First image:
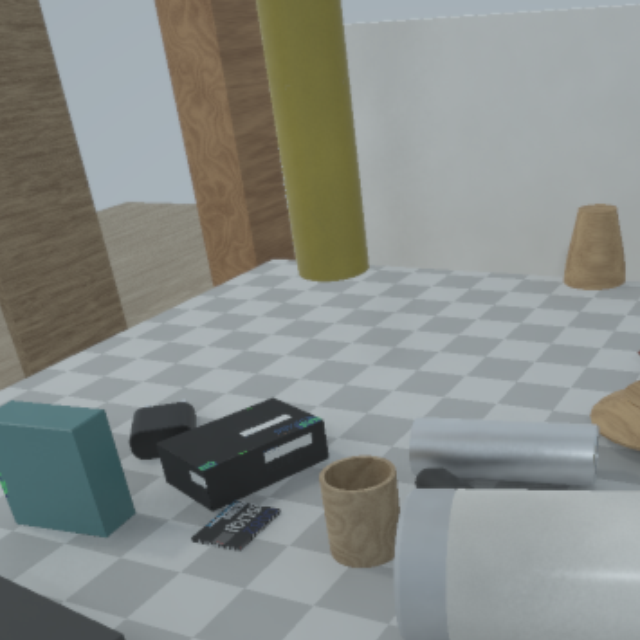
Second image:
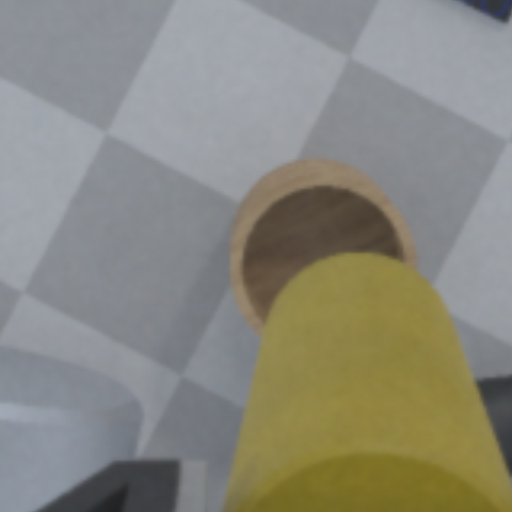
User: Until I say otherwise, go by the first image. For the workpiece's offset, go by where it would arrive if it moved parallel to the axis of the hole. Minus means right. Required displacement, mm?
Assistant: 0.8 mm

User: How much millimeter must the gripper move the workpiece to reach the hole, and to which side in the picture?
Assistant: 0.8 mm to the left

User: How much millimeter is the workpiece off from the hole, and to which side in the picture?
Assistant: 0.8 mm to the right

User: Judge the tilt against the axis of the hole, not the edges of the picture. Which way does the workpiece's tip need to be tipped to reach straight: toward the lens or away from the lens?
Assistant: Toward the lens, by 3°.

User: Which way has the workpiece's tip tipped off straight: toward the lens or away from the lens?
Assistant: Away from the lens, by 3°.

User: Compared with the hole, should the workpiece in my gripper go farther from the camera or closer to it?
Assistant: It should go closer to the camera.

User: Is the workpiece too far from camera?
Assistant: Yes
